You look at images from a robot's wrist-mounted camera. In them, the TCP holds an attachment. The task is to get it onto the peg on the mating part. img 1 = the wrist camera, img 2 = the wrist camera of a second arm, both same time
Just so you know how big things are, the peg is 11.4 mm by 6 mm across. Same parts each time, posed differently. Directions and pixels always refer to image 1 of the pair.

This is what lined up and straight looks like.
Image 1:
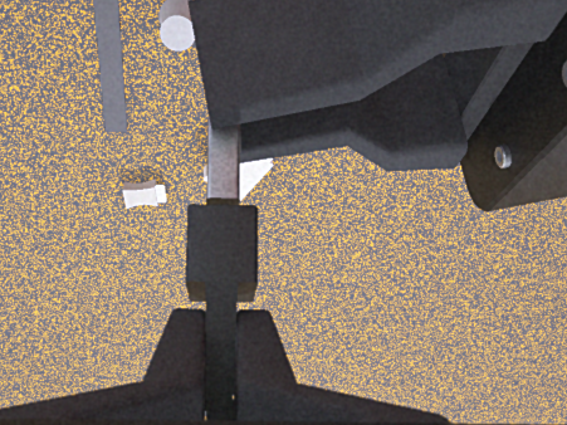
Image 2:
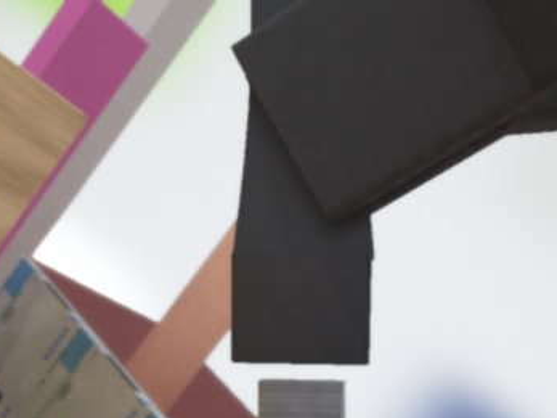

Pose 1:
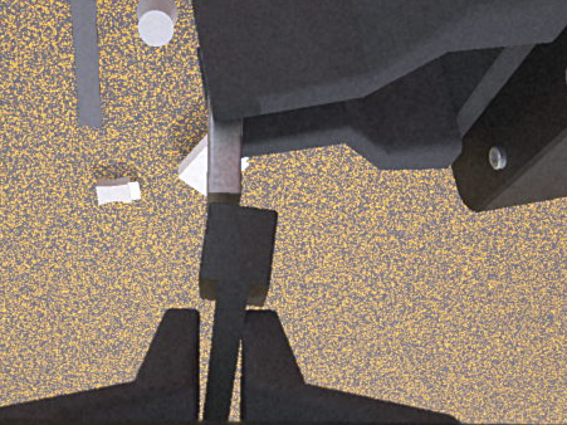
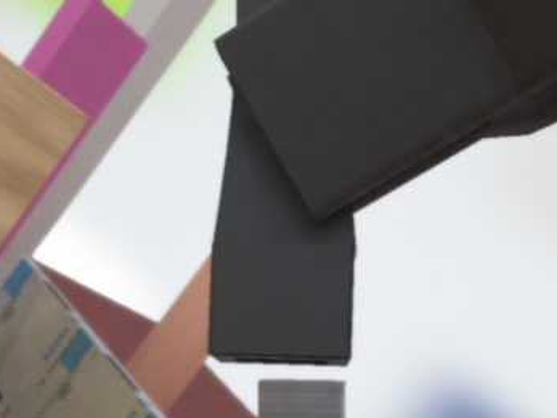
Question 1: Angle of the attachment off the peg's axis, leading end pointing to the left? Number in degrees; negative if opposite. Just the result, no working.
-7

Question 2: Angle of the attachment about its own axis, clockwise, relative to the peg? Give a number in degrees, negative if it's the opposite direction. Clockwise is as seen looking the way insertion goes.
-3

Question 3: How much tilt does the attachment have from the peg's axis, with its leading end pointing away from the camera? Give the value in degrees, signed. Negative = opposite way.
+1

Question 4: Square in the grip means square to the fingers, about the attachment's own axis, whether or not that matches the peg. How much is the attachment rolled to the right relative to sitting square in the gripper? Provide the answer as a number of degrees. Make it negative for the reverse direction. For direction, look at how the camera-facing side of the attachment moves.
0
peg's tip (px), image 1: (223, 203)
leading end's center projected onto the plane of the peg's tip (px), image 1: (242, 208)
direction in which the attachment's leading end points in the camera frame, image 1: [0.13, -0.96, 0.27]

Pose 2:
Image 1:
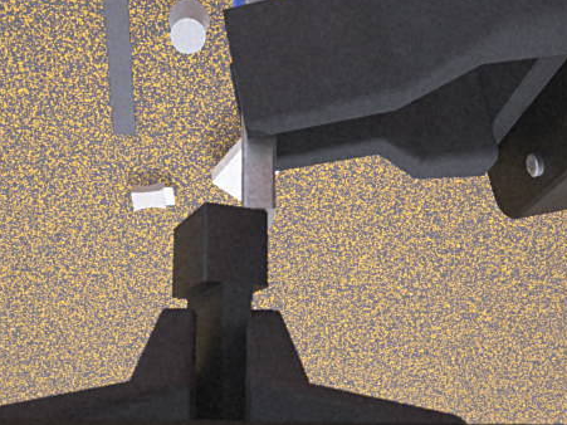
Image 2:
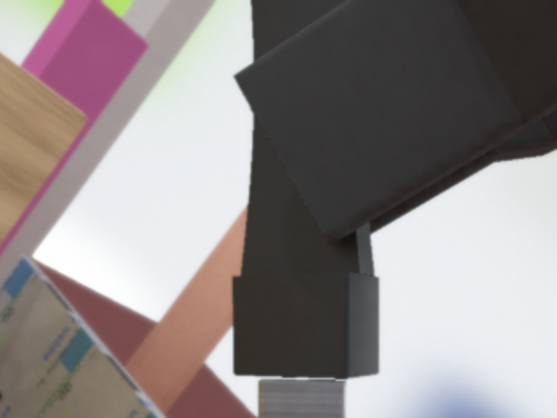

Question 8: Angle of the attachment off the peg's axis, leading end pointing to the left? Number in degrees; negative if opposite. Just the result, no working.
+1

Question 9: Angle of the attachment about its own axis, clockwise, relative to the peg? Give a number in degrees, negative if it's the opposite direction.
+22

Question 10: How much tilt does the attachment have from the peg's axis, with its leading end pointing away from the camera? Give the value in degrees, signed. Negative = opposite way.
-1

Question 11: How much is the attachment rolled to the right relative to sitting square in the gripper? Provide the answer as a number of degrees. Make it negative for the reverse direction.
+22
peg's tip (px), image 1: (257, 218)
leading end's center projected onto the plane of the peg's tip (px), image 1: (218, 217)
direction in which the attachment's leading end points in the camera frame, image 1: [0.00, -0.97, 0.24]

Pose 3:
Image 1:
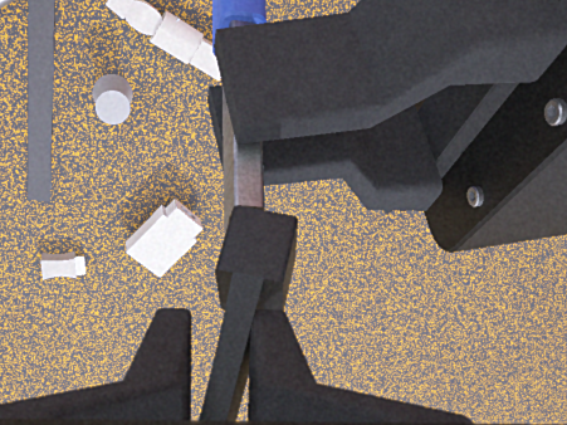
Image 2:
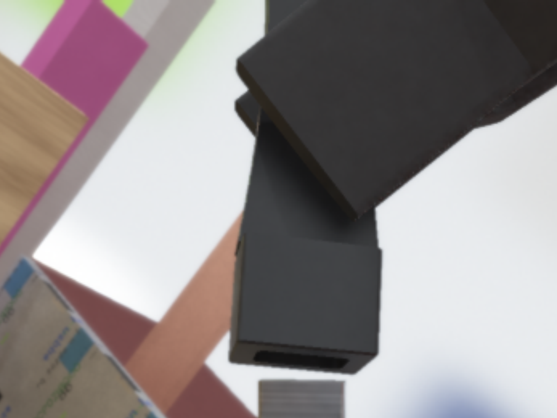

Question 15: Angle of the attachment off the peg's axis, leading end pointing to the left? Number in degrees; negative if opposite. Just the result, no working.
-15

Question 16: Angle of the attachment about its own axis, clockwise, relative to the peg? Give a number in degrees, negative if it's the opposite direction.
-14

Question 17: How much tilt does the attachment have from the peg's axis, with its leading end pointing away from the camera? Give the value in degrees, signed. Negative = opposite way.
+5

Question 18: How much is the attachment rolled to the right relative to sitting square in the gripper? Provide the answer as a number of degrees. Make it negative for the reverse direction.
-4
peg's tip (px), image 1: (243, 219)
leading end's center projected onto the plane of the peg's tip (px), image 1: (265, 221)
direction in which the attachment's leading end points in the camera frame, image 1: [0.23, -0.86, 0.44]

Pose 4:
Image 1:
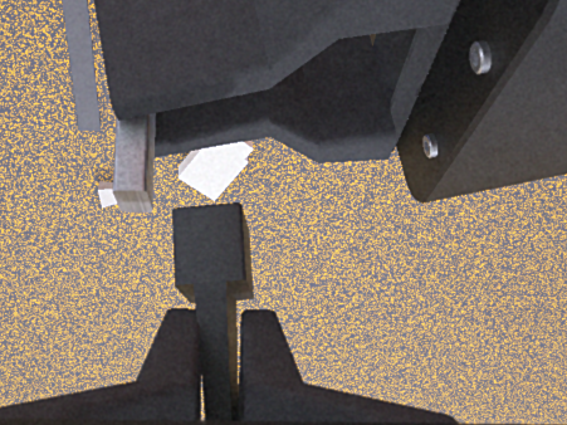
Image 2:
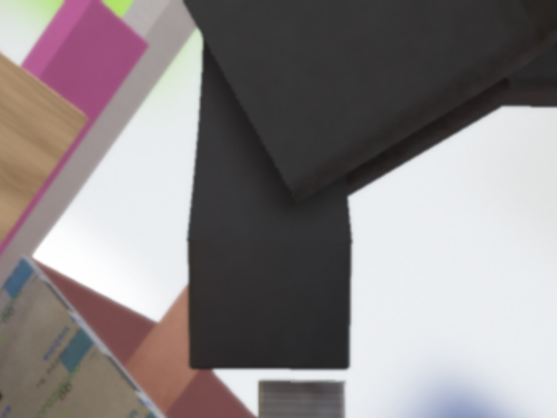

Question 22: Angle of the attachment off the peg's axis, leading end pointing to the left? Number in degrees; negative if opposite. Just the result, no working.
+3

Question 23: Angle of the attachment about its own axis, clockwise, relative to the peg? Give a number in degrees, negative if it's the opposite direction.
-7

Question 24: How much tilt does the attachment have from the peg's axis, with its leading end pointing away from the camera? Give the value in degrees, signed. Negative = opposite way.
0

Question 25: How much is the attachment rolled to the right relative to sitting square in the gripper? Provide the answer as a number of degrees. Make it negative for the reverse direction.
-7
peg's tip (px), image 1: (133, 201)
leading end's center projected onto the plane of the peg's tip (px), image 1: (213, 207)
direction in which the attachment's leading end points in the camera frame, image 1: [-0.06, -0.97, 0.25]
